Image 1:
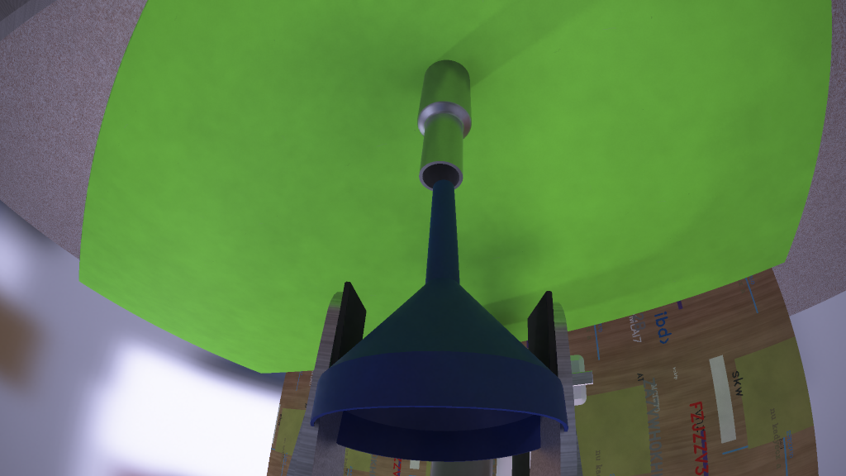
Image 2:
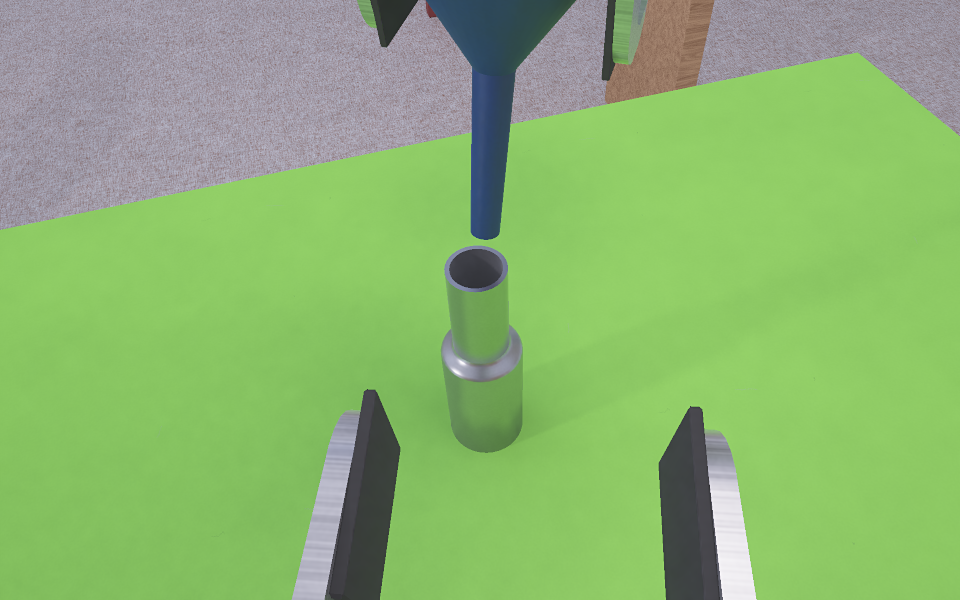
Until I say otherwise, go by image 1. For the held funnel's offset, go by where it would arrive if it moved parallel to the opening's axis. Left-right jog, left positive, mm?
1 mm

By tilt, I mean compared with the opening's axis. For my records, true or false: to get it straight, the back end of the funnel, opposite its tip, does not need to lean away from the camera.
False

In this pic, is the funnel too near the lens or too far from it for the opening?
Too near

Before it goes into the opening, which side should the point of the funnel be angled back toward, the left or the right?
It should be angled back toward the right.

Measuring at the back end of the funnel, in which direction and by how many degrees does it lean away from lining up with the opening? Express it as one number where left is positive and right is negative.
-2°
